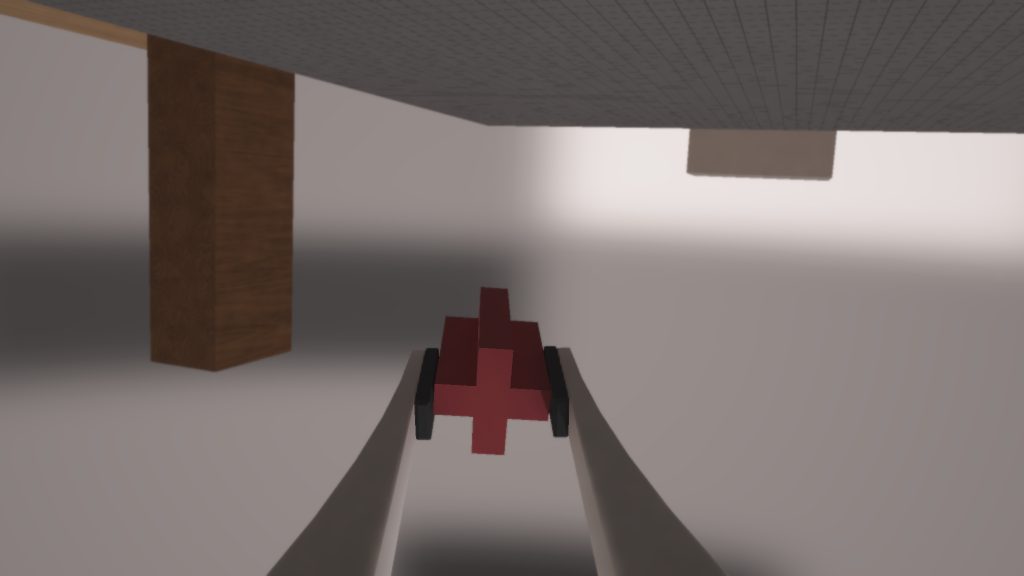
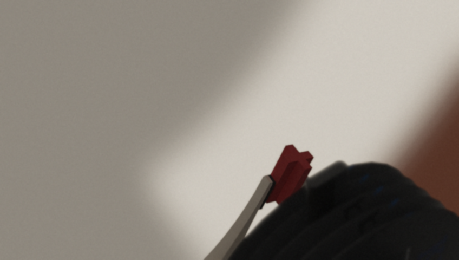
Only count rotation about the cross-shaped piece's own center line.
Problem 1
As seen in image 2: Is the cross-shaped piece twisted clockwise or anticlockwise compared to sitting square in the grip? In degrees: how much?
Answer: 5° anticlockwise

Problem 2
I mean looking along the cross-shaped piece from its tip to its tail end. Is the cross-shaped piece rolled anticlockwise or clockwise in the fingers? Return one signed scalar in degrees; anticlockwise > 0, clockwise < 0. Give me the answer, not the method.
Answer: 5

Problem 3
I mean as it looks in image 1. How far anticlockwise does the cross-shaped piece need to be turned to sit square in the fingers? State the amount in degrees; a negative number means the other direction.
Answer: 5

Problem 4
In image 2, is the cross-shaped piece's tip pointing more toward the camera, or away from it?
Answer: Toward
